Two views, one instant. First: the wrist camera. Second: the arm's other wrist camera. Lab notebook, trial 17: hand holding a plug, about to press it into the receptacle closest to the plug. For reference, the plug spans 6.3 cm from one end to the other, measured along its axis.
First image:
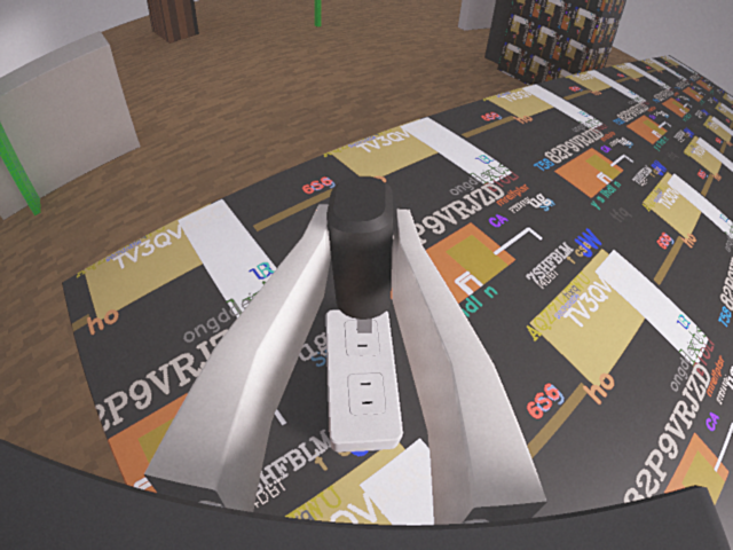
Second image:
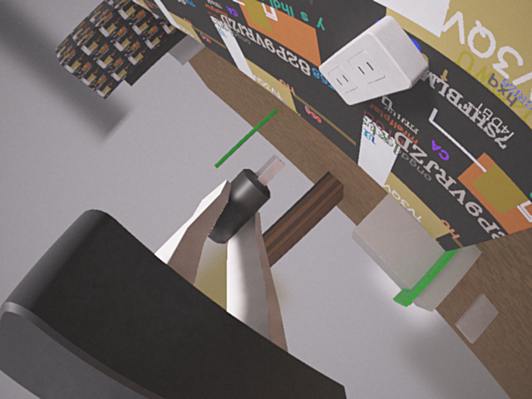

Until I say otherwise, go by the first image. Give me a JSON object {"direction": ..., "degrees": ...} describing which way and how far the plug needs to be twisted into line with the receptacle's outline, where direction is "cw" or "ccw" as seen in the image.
{"direction": "ccw", "degrees": 7}
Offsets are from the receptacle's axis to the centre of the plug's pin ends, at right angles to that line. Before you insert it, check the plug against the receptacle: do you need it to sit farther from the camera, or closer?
Farther
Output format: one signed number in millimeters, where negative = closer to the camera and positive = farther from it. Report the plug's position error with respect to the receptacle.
-1.8
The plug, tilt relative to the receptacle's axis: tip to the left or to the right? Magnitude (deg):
Right, 5°
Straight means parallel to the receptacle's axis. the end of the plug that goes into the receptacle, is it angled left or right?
right
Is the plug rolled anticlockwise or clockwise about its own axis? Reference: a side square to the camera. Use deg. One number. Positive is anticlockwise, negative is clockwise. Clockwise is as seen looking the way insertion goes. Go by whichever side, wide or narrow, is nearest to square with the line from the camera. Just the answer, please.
-4
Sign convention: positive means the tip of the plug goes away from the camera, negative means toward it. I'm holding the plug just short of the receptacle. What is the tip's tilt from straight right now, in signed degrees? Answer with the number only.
-6
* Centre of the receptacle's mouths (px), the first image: (366, 393)
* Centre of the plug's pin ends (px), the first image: (365, 320)
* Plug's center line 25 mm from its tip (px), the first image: (363, 279)
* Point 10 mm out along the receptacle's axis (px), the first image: (367, 387)
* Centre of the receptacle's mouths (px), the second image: (365, 68)
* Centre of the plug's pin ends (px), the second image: (279, 158)
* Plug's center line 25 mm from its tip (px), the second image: (251, 188)
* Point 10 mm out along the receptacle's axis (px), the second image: (356, 76)
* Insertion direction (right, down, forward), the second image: [0.72, -0.69, -0.03]
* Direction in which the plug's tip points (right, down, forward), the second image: [0.69, -0.71, -0.17]
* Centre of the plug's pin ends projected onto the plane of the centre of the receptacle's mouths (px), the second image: (371, 74)
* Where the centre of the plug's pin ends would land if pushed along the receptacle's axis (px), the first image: (358, 394)
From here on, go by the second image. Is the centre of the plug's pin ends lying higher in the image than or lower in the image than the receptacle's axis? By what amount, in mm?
Lower, 5.4 mm
